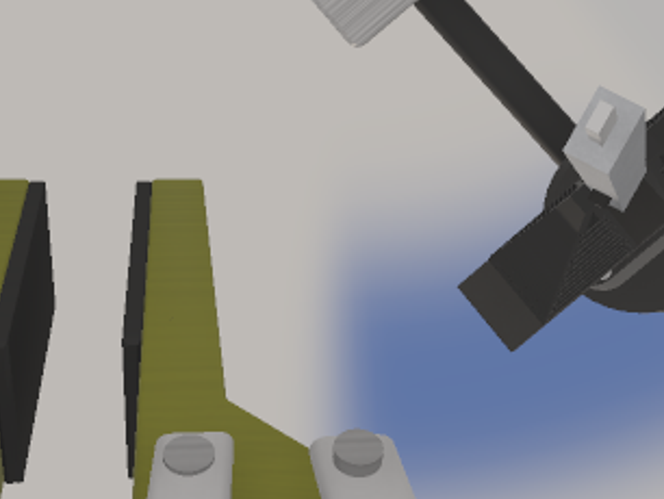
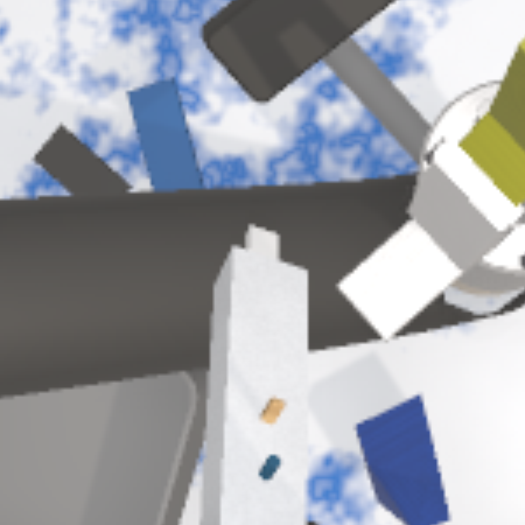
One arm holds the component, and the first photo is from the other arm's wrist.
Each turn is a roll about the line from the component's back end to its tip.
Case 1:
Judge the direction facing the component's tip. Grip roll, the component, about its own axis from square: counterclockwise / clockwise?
counterclockwise
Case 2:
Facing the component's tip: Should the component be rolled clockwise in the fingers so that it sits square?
yes
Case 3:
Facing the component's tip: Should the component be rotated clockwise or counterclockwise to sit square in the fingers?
clockwise
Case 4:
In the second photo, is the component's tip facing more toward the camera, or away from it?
away
